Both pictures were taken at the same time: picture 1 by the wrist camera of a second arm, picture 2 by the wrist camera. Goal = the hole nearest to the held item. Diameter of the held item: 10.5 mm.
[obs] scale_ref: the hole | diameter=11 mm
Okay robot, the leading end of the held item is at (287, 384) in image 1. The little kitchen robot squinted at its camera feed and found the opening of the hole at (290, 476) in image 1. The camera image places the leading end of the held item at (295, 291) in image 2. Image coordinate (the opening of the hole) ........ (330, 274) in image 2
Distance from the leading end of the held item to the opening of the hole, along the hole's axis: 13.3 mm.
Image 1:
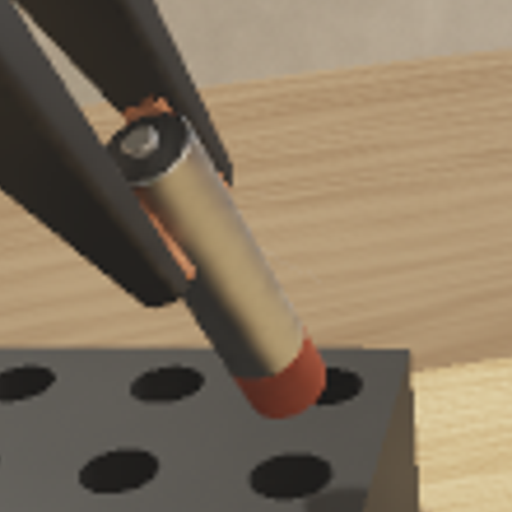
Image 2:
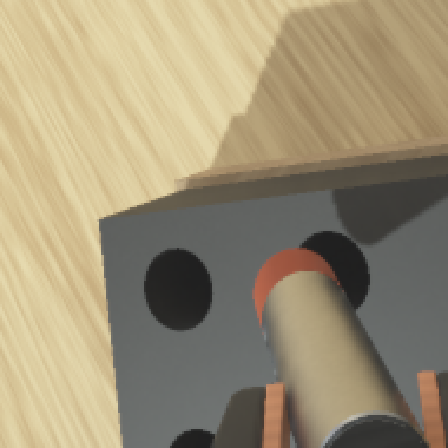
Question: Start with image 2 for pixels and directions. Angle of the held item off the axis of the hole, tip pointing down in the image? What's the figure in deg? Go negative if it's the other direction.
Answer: -5
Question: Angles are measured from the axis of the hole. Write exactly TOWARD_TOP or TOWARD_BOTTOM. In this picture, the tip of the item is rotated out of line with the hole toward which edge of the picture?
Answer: TOWARD_TOP
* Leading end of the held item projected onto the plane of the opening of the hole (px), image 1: (297, 474)
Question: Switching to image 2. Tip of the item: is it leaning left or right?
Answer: Left.
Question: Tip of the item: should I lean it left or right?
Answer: Right.
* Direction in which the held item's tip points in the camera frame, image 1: [0.34, 0.46, 0.82]
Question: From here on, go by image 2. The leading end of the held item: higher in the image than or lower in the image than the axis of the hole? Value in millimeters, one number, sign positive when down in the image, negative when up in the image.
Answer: -0.8
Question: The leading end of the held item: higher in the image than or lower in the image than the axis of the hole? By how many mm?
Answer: Higher, 0.8 mm
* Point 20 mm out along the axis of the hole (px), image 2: (280, 313)
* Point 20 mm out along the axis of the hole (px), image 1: (274, 338)
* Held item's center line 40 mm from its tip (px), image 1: (159, 172)
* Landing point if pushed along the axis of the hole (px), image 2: (327, 267)
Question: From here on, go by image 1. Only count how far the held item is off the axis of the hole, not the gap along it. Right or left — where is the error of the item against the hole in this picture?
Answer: Right
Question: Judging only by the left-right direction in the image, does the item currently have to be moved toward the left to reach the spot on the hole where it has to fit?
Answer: Yes
